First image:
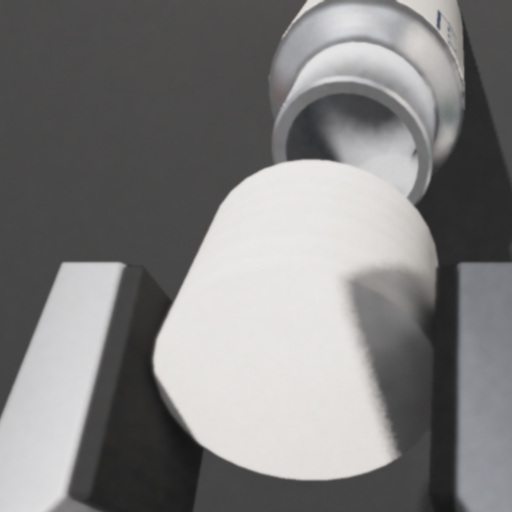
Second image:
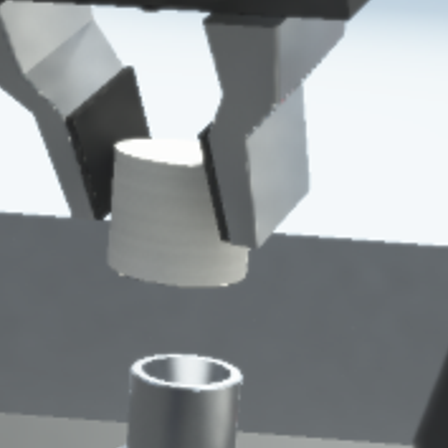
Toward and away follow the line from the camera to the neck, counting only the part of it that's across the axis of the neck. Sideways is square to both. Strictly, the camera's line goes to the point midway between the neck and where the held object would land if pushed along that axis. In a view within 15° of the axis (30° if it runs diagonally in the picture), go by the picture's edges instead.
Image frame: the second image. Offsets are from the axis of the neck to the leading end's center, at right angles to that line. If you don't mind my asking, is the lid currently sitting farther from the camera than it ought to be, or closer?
closer
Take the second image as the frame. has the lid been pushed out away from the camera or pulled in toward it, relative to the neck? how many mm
pulled in toward the camera, 2.9 mm
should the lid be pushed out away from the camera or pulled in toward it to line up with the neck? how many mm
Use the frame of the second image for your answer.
pushed out away from the camera, 2.9 mm
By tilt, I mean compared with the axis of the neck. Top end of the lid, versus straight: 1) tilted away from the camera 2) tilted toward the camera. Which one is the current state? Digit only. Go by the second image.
2
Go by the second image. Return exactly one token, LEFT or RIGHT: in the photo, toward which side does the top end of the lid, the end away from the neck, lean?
RIGHT
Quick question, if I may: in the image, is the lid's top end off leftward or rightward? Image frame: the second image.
It is off 2° rightward.
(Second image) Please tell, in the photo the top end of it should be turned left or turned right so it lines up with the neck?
left
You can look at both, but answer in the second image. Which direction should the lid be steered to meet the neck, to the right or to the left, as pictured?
It should be steered to the right.
